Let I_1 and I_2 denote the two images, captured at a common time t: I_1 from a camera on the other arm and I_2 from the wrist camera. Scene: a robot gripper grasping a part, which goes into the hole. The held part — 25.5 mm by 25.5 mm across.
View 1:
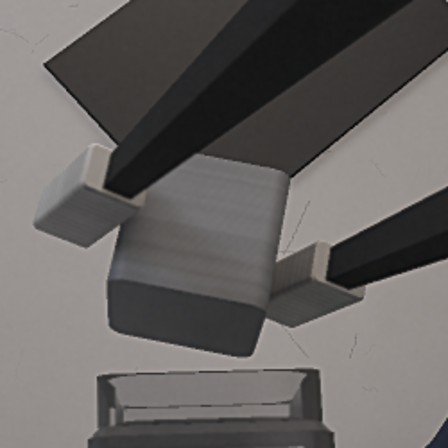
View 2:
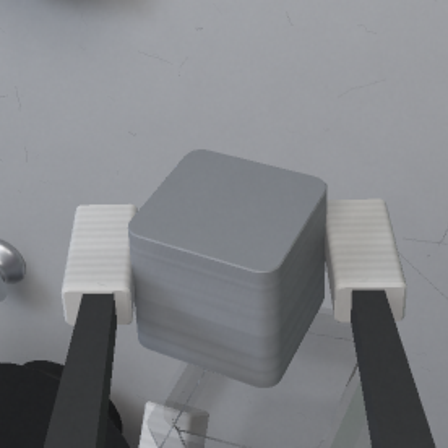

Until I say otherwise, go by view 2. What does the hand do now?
Swing the part's tail end 14.3° to the left and 3.1° away from the viewer, pivoting on its leading end. Twist it 2.1° clockwise, as seen from its tail end. Shift the part 2 mm to the right and 3 mm toward the viewer. Then push it straight in.

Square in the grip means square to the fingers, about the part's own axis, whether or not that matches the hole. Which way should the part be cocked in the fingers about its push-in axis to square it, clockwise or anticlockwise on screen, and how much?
anticlockwise, 25.5°

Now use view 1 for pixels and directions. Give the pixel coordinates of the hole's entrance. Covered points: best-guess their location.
x=206, y=390

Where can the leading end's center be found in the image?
x=182, y=321

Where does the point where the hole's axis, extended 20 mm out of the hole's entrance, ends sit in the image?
x=202, y=270

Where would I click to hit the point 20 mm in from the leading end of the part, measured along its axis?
x=205, y=213

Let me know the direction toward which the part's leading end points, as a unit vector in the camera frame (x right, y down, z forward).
[-0.20, 0.92, -0.35]

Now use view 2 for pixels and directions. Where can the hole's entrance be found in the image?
x=265, y=372

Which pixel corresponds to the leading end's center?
x=232, y=317

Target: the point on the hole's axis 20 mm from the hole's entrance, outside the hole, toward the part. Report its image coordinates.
x=234, y=289

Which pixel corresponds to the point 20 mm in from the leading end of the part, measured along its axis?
x=229, y=225

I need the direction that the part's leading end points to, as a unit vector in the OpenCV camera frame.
[0.06, 0.87, 0.49]

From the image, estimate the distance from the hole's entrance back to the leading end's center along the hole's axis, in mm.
12 mm

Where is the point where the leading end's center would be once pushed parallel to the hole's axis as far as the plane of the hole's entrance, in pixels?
x=251, y=364

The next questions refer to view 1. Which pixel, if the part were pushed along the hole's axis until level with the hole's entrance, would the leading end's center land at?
x=185, y=392

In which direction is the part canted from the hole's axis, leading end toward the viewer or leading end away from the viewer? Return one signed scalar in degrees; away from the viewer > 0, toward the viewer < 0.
-7.4

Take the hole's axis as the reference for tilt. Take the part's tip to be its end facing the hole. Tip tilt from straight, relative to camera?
7.4° toward the camera.
